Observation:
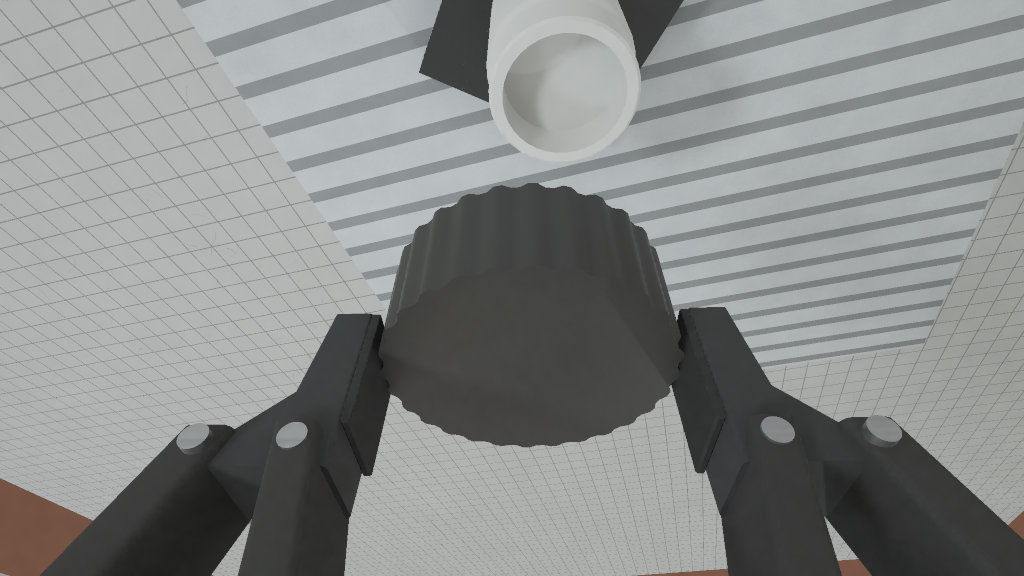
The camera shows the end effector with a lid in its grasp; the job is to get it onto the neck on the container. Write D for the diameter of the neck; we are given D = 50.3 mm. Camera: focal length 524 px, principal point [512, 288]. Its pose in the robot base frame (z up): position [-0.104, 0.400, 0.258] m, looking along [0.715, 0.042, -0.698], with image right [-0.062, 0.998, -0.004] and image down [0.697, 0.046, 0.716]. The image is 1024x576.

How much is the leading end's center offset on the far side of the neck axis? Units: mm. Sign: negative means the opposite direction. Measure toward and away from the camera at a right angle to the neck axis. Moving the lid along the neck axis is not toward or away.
+2.5
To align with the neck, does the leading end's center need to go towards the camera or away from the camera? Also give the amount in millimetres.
towards, 2.5 mm
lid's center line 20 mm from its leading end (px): [530, 365]
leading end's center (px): [528, 292]
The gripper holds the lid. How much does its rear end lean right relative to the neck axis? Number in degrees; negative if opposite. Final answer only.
0
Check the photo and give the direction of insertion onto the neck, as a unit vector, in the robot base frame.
[0.00, 0.00, -1.00]
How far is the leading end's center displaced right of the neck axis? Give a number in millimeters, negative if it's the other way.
-13.8
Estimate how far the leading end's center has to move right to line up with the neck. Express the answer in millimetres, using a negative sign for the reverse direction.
+13.8
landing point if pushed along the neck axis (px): [523, 109]
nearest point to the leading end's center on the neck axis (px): [590, 279]
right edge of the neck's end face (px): [638, 89]
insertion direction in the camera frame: [0.00, -0.72, 0.70]
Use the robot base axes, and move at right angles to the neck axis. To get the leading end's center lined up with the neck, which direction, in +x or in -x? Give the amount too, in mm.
-x, 5.0 mm
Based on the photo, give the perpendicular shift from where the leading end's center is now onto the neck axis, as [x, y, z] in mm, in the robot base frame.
[-5.0, 13.1, 0.0]
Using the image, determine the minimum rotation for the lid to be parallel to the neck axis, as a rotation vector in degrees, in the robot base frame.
[0, 0, 0]
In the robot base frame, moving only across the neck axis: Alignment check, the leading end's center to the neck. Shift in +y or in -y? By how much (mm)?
+y, 13.1 mm
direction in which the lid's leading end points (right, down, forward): [0.00, -0.71, 0.70]
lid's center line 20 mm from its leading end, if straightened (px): [530, 365]
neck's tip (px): [564, 97]
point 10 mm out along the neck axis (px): [566, 112]
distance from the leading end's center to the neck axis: 14.0 mm
